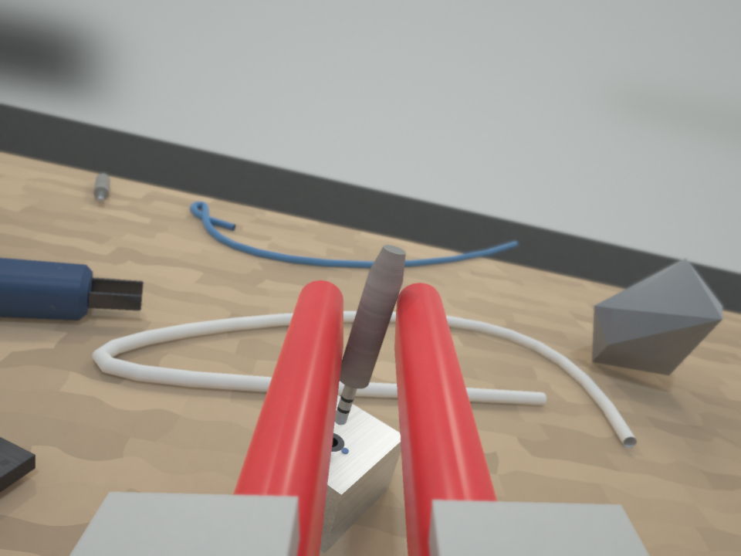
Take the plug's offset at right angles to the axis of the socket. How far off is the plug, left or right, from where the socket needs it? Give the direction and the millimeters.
1.0 mm right

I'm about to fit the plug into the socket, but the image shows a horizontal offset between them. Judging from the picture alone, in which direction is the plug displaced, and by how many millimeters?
Right, 1.0 mm.

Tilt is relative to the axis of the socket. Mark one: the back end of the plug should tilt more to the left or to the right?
left

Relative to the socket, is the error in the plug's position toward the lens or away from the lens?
Away from the lens
